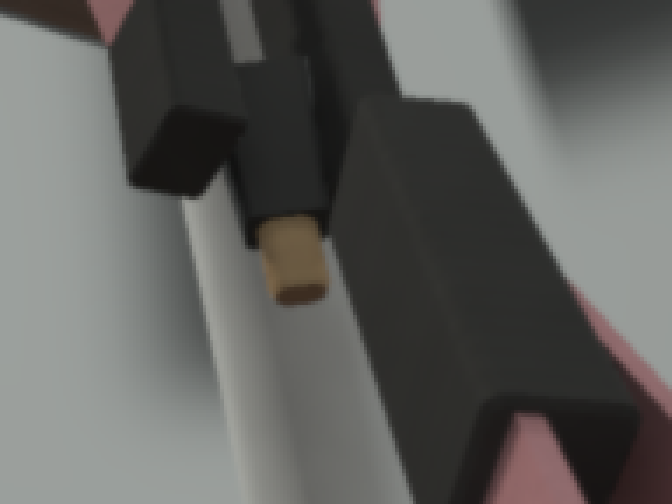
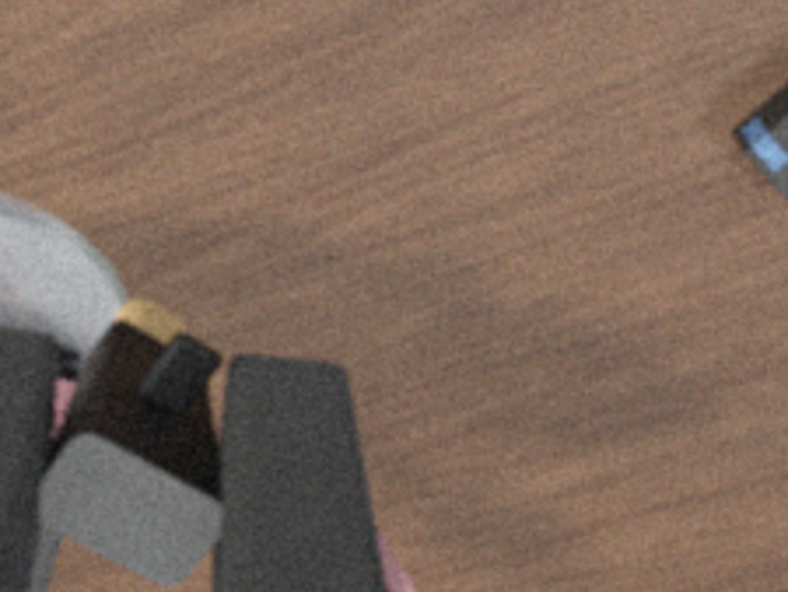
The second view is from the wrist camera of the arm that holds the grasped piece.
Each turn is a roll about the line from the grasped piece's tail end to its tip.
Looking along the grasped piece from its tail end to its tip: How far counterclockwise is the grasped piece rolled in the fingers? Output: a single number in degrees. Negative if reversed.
-27
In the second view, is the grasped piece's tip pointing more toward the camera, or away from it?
Away
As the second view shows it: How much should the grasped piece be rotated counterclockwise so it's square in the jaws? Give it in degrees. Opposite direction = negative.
+27
